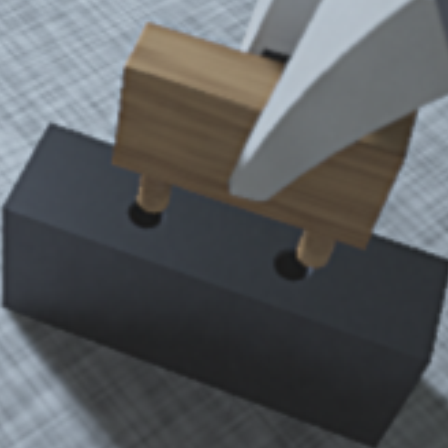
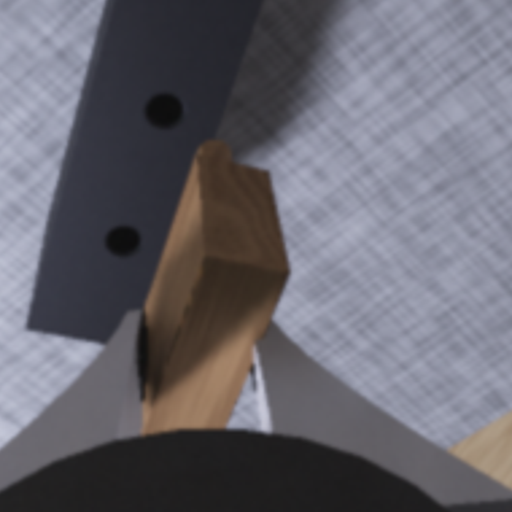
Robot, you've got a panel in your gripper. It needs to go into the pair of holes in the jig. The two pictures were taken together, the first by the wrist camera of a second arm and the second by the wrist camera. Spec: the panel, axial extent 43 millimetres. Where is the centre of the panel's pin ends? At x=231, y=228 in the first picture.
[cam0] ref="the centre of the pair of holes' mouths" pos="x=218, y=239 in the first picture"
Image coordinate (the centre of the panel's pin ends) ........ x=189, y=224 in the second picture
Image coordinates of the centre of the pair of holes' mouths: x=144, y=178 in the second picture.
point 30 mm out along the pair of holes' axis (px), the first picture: x=242, y=153
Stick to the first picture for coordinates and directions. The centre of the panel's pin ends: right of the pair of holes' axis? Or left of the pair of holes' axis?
right
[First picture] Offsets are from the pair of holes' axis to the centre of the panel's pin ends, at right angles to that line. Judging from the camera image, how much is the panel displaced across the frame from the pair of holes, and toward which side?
2.0 mm toward the right
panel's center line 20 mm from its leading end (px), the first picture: x=248, y=167
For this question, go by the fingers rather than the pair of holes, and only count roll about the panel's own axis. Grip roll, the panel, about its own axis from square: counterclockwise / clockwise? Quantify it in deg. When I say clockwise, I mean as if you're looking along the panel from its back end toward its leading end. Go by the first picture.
21° clockwise
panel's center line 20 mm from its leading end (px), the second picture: x=193, y=292
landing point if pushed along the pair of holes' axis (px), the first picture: x=218, y=273
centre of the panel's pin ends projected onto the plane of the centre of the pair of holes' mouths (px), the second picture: x=186, y=177
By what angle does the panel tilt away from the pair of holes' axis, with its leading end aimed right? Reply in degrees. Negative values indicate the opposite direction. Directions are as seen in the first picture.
0
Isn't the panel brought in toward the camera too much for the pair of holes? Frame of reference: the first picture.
Yes
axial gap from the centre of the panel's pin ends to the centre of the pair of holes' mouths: 16.8 mm
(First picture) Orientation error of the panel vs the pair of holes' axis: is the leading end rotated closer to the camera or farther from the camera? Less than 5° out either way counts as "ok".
ok
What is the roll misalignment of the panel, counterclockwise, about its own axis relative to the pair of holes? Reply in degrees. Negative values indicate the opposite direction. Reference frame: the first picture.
0
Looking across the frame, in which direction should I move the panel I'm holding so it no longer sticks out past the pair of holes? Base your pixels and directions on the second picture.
To the left.
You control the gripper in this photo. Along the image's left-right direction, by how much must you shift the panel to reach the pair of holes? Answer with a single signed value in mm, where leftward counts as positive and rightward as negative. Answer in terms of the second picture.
+9.2 mm
